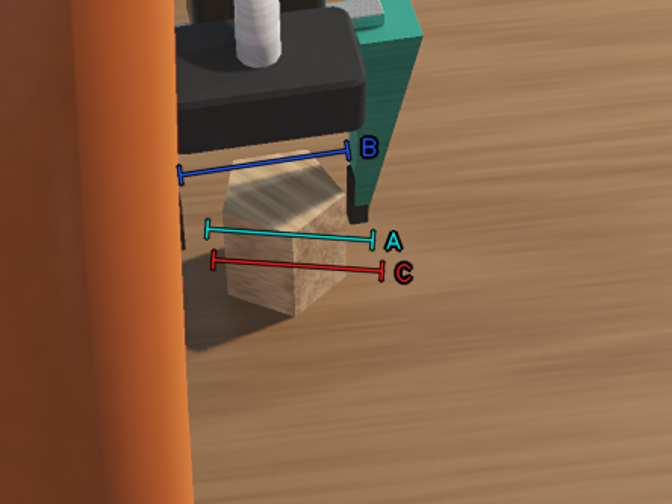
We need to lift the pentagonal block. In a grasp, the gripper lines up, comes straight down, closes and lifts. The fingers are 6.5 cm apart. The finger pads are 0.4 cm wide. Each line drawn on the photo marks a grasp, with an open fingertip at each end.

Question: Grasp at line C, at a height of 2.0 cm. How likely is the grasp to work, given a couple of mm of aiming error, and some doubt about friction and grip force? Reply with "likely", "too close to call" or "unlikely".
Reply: likely
